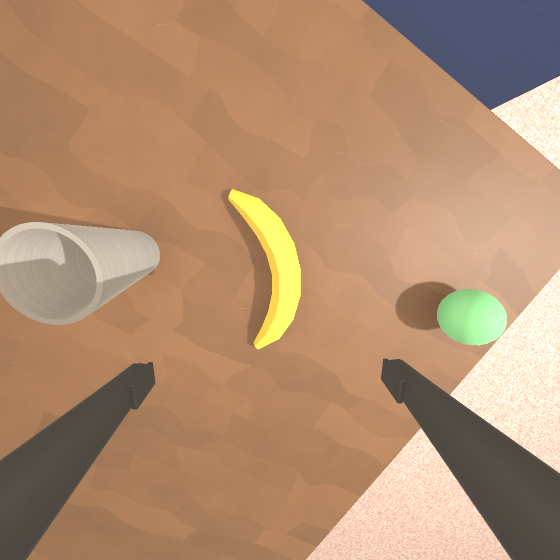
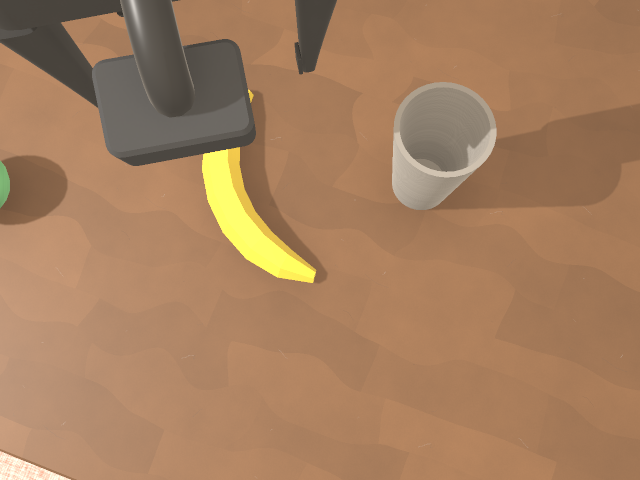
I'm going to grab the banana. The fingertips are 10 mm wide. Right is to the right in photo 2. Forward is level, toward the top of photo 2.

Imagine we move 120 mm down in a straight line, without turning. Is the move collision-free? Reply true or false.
true
